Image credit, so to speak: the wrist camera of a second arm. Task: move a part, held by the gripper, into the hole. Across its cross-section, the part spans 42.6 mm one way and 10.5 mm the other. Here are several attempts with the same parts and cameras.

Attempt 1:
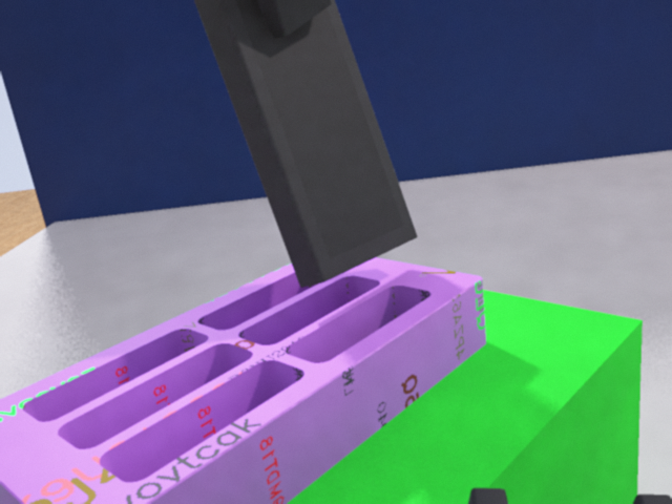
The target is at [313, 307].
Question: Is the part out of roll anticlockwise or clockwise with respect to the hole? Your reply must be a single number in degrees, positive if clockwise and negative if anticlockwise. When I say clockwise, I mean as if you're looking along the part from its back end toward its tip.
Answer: 0

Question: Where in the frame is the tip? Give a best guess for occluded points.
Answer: [362, 261]

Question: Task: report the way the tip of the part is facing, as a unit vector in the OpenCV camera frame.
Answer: [0.34, 0.94, 0.08]

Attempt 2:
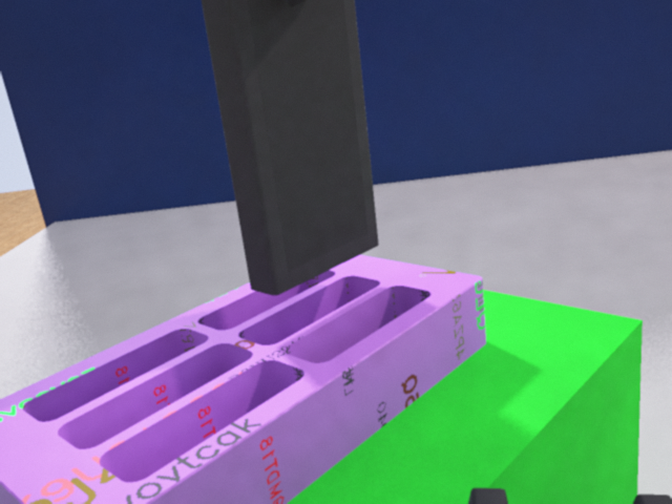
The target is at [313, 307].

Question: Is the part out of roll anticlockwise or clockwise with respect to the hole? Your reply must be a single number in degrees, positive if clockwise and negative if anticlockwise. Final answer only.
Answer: -1

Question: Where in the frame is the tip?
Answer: [318, 265]

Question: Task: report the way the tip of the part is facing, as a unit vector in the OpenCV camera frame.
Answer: [0.12, 0.94, 0.33]

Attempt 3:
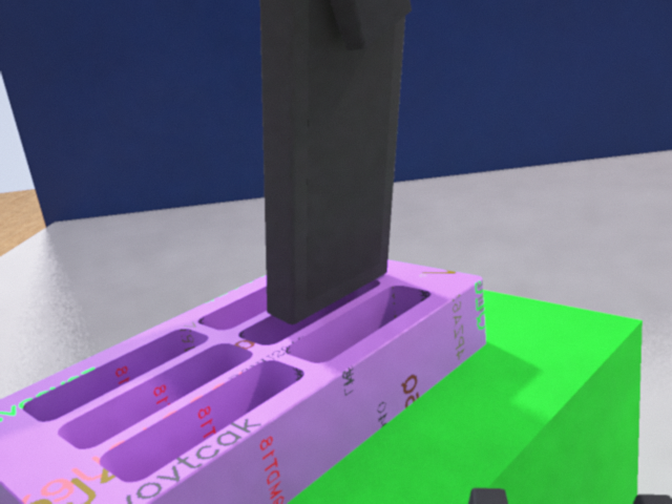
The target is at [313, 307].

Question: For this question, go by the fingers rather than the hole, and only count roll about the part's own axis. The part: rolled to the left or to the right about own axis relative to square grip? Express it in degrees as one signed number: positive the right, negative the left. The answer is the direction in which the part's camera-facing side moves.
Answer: 0

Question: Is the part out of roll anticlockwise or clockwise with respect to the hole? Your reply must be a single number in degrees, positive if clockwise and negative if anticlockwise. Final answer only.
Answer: -2

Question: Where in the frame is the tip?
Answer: [330, 290]

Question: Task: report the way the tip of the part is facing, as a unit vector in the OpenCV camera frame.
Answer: [-0.03, 0.90, 0.44]
